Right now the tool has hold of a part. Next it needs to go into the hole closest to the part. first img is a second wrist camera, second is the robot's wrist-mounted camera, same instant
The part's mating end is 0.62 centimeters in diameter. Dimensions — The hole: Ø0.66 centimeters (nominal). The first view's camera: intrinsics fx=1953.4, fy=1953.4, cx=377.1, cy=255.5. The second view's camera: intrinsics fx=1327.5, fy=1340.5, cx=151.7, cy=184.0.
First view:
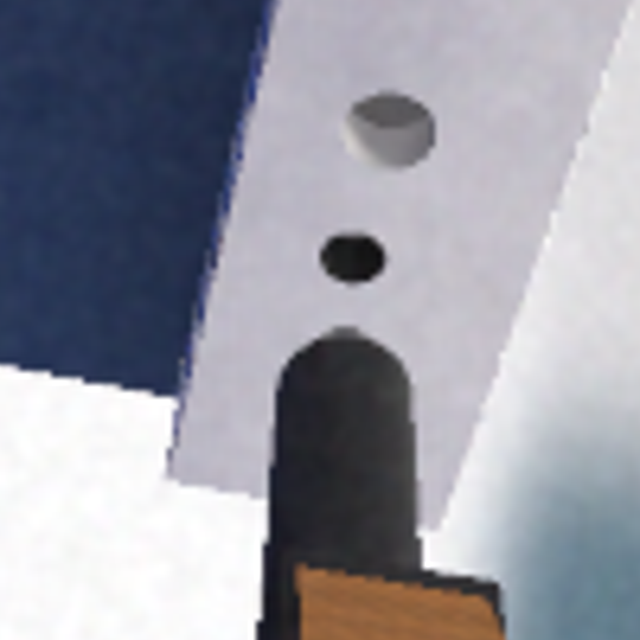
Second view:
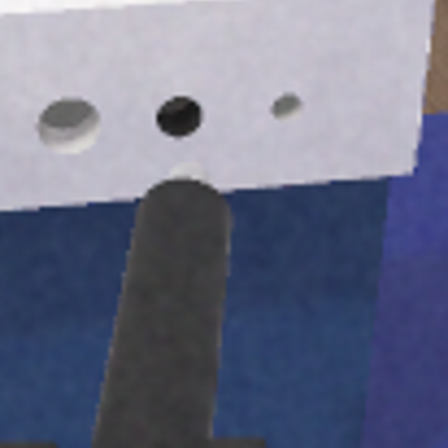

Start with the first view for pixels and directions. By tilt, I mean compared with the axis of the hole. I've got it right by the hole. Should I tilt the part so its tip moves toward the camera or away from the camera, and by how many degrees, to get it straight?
Tip toward the camera, 14.9°
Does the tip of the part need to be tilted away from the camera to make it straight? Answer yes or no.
no
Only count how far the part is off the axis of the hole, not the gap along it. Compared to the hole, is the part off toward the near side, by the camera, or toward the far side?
Toward the near side, 1.5 mm.
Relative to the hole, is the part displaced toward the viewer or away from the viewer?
Toward the viewer
